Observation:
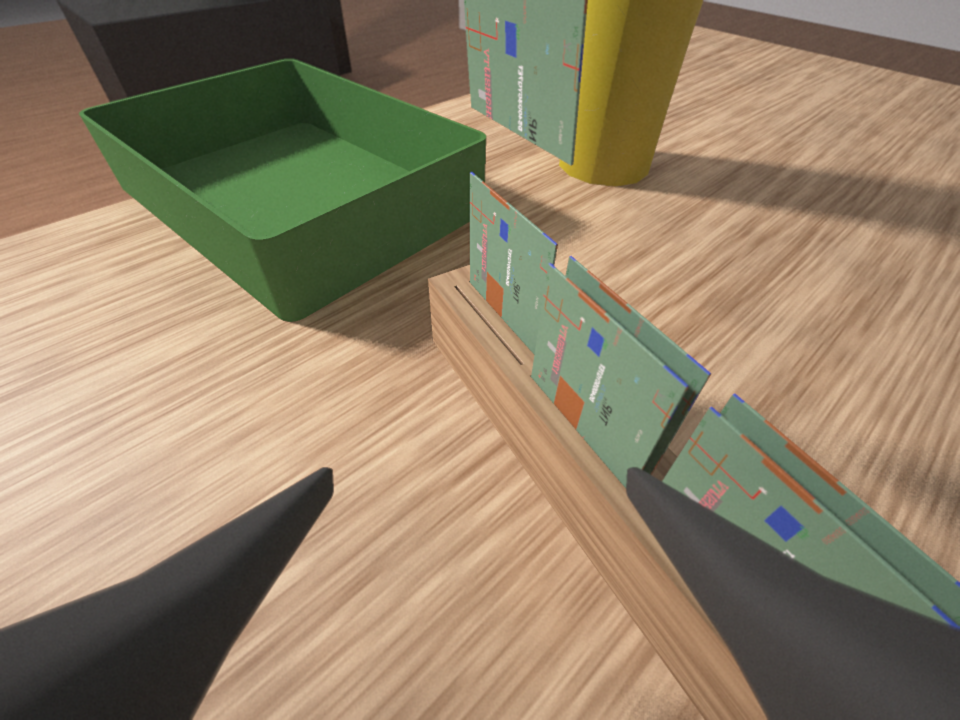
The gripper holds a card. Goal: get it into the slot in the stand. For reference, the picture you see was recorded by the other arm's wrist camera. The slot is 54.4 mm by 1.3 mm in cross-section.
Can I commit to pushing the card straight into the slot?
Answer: No. Tilt the card's tail end 4 degrees to the right, pivoting on its leading end. Shift the card 6.7 mm to the left and 0.7 mm nearer to the camera. Then slide it straight in.
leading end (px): (516,133)
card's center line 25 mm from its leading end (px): (516,33)
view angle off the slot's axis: 47 degrees
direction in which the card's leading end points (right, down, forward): [0.06, 0.68, 0.73]
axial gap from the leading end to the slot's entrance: 76.9 mm
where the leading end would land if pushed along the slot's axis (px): (502,321)
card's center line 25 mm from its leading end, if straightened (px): (523,33)
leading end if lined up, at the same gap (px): (493,133)
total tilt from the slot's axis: 5 degrees
